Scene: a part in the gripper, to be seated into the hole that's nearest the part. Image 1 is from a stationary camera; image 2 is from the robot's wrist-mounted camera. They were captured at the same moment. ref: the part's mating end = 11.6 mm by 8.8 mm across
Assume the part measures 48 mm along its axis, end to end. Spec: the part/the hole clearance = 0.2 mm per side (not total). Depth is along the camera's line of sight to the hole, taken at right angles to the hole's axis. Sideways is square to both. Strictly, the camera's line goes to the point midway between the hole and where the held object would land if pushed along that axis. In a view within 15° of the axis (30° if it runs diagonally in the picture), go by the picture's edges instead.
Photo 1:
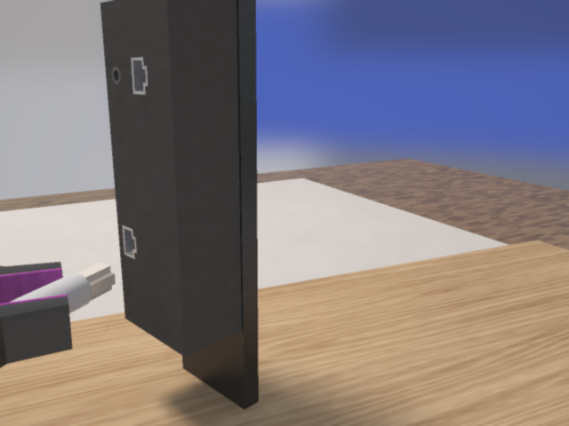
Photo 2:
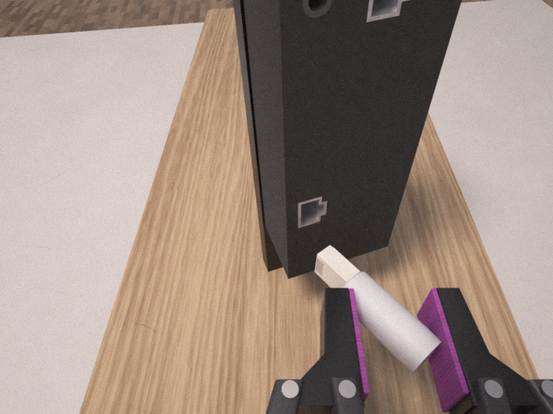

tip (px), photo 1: (106, 275)
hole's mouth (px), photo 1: (128, 242)
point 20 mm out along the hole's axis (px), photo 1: (86, 252)
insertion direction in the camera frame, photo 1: [0.71, -0.18, 0.69]
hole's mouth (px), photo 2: (309, 212)
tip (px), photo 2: (321, 258)
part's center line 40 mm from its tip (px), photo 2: (407, 339)
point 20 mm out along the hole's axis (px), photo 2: (332, 254)
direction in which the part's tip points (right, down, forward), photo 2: [-0.63, -0.58, 0.52]
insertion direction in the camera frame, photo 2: [-0.33, -0.70, 0.63]
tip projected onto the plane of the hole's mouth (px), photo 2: (309, 234)
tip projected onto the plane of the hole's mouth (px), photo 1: (130, 269)

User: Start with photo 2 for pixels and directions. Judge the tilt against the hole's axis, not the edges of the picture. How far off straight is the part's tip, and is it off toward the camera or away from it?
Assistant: 7.6°, toward the camera

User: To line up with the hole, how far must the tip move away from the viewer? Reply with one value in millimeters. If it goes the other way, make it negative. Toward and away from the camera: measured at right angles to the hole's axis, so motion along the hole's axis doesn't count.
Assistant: -12.5

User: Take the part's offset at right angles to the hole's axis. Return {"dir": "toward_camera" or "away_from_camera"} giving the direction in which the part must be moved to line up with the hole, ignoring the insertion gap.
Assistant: {"dir": "toward_camera"}

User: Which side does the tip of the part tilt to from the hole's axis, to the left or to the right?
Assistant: left

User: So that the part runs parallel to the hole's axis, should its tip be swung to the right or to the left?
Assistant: right

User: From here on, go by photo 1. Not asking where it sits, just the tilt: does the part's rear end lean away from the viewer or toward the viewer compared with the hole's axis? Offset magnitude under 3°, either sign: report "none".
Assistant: toward

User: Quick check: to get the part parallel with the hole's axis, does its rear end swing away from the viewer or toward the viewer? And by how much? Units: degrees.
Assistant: away, 17.8°
